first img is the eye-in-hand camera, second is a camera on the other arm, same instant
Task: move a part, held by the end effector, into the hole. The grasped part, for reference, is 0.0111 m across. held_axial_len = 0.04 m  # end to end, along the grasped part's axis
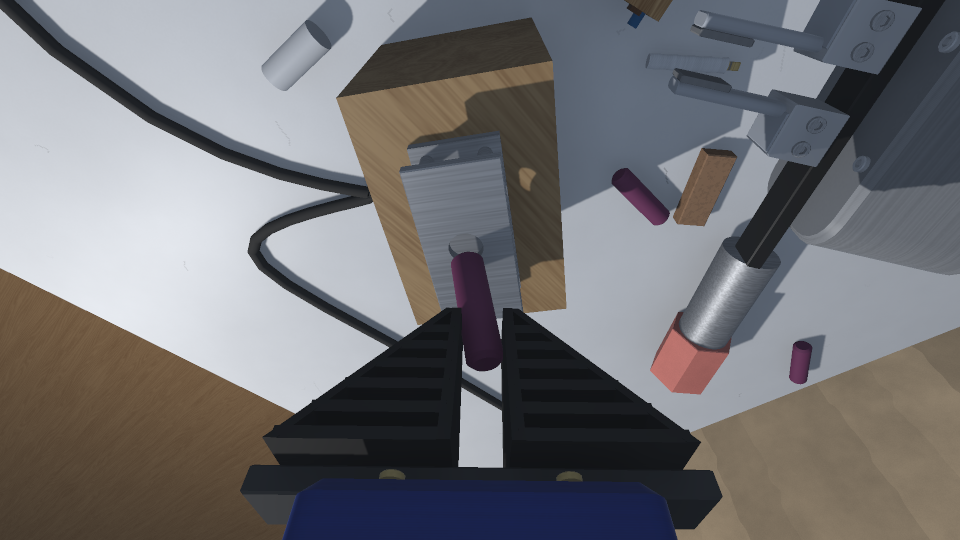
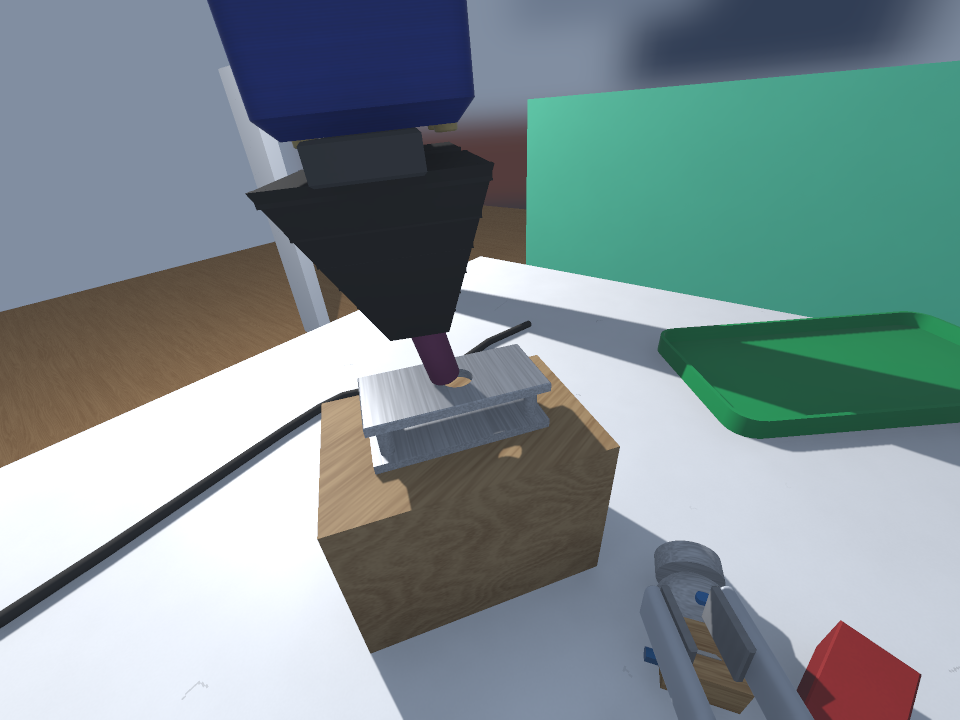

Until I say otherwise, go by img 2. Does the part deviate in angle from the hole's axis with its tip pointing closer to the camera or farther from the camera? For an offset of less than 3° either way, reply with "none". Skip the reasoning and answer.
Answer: farther
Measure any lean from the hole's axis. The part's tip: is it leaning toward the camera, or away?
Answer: away
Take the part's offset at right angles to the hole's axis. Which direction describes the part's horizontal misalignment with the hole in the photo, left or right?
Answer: Left
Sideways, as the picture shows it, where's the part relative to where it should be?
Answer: Too far left
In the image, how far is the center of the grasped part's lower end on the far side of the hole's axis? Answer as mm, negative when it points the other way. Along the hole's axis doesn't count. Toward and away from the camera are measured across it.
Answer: 0
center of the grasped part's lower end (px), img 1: (466,259)
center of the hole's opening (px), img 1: (465,248)
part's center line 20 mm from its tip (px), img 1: (475,307)
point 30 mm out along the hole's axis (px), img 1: (462,310)
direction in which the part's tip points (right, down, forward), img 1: [-0.16, -0.75, 0.64]
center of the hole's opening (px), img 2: (456,377)
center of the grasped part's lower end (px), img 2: (445,376)
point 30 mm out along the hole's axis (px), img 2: (448,302)
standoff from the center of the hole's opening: 1 mm
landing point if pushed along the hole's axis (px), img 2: (446,379)
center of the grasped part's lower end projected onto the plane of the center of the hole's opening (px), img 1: (466,257)
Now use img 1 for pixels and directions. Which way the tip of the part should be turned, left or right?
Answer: It should be turned to the right.
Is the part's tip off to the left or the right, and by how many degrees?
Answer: The left, 10°
